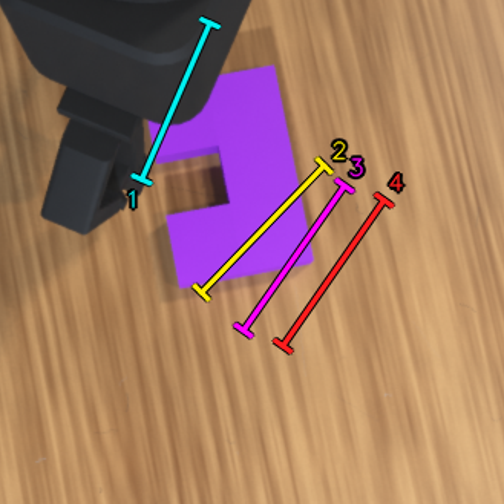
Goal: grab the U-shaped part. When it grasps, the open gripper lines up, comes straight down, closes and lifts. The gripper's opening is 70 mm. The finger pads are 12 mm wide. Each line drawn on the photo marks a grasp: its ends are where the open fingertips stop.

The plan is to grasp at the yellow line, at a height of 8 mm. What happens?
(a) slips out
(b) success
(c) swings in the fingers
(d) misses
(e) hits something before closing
e
